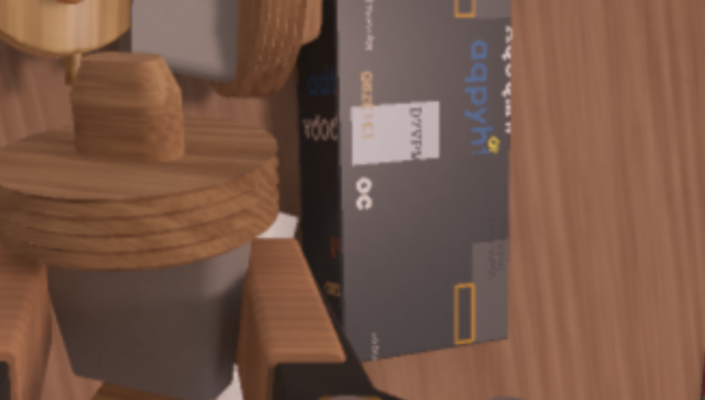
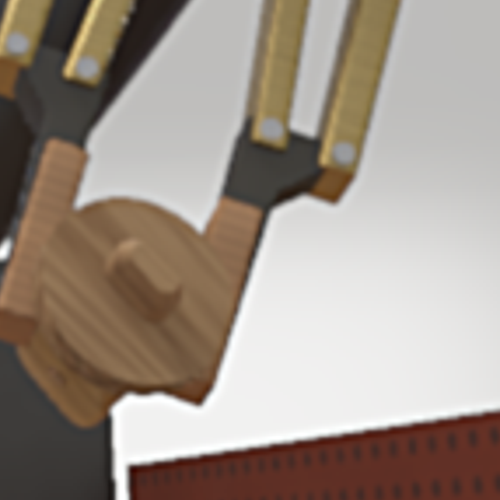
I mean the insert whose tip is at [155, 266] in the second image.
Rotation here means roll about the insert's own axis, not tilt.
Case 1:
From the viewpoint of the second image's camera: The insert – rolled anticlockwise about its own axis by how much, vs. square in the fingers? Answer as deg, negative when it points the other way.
-31
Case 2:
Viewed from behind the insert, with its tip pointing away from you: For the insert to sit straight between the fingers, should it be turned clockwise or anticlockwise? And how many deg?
31° clockwise
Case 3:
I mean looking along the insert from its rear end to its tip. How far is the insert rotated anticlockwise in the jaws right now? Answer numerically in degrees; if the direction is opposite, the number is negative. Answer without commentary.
+31
